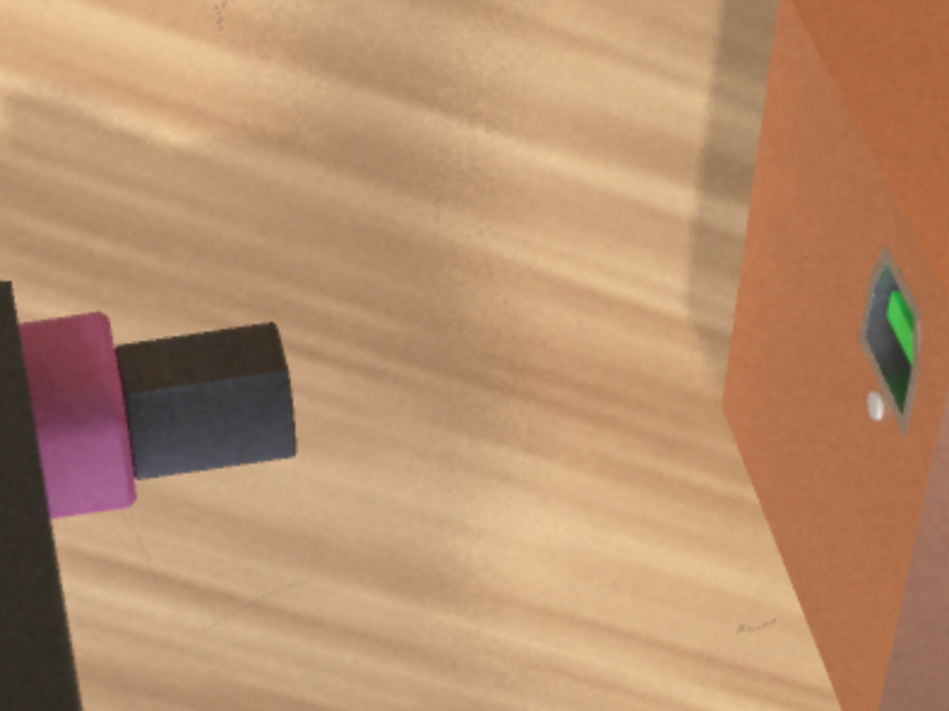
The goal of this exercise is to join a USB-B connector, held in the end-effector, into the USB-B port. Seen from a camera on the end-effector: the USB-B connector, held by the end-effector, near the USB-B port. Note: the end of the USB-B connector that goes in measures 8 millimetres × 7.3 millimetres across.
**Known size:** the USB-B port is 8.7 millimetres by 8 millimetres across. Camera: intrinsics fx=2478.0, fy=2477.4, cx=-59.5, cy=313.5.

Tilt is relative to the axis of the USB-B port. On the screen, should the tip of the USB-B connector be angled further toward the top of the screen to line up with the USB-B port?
No
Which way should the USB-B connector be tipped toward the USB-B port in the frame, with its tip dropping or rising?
dropping
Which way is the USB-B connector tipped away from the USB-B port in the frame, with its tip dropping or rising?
rising
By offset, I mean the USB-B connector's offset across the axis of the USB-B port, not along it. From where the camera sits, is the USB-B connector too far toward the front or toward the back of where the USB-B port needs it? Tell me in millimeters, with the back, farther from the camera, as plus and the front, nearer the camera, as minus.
+3.6 mm
